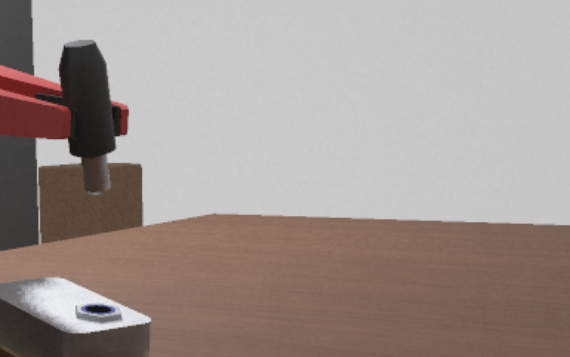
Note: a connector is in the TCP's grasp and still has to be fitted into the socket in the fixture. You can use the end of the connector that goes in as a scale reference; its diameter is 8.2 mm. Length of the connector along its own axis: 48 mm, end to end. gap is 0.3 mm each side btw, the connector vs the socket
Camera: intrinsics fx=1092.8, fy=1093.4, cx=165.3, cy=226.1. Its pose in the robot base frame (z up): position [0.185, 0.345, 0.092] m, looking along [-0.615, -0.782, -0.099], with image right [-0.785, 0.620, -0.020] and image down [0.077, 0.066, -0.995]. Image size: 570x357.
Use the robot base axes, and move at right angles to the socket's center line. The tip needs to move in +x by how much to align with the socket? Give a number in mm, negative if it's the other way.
-6.8
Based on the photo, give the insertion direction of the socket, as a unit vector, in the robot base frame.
[0.00, -0.14, -0.99]
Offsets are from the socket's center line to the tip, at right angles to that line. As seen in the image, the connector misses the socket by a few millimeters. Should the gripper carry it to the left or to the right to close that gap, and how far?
To the right, 2.1 mm
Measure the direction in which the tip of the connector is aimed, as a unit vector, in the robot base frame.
[-0.23, -0.16, -0.96]
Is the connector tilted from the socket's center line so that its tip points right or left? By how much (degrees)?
Right, 10 degrees
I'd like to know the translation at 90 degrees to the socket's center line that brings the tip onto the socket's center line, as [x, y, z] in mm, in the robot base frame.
[-6.8, -5.9, 0.8]
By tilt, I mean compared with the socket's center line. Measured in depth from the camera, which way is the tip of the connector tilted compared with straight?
Away from the camera
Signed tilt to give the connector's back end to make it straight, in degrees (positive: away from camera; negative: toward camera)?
+9°
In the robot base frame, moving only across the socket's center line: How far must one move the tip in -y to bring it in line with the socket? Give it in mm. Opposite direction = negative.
5.9
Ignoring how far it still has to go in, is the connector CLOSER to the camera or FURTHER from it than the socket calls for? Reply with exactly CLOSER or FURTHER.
CLOSER
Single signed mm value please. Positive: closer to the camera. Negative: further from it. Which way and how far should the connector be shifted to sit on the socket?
-8.8
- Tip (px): [98, 191]
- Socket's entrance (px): [98, 309]
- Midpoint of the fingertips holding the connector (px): [96, 122]
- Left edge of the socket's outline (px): [85, 308]
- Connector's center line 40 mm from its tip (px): [82, 69]
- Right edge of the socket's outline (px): [111, 310]
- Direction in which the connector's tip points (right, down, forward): [0.10, 0.93, 0.36]
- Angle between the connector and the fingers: 91 degrees
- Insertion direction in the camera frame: [-0.07, 0.98, 0.21]
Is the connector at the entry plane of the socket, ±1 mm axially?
No
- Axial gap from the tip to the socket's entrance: 41.8 mm
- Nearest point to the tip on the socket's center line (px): [105, 187]
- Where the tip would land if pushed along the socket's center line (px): [91, 316]
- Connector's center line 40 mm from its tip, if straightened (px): [105, 65]
